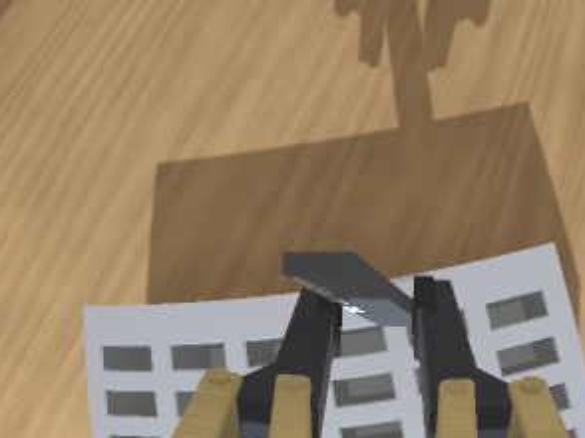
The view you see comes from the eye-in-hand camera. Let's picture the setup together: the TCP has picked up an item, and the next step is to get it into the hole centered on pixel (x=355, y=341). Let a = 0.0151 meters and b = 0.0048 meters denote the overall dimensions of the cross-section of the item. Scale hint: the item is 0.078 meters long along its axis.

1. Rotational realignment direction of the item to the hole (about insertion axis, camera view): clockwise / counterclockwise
counterclockwise

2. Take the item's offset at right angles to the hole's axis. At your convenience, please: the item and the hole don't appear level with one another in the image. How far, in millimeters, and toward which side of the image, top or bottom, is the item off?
Toward the top, 7.1 mm

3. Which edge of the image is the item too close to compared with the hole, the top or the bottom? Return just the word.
top

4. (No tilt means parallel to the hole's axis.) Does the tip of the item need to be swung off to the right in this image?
No.

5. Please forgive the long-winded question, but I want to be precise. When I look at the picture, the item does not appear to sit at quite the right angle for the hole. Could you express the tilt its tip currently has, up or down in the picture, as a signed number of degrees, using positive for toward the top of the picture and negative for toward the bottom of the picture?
-6°

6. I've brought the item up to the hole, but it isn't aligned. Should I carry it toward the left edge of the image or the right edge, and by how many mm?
The left edge, 16.7 mm

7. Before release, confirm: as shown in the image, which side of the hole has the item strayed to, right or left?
Right
